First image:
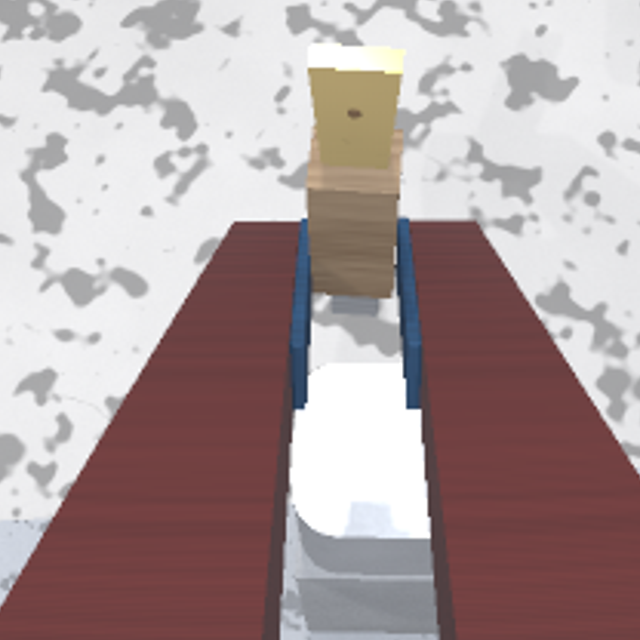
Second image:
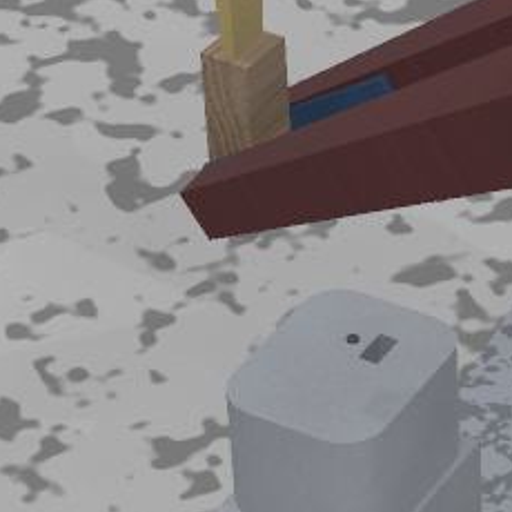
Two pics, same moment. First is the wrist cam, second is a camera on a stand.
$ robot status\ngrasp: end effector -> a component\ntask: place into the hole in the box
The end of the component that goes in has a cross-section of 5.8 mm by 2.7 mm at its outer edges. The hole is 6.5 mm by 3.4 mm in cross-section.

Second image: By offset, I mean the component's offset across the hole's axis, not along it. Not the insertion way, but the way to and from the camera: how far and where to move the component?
4.9 mm farther from the camera

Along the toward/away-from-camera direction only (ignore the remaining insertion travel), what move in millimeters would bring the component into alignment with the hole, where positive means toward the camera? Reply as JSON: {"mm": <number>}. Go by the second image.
{"mm": -4.9}

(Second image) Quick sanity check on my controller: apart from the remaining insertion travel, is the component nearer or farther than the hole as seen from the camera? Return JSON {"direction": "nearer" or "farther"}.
{"direction": "nearer"}

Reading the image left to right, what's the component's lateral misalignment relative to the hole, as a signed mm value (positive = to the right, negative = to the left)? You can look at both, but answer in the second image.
-16.9 mm
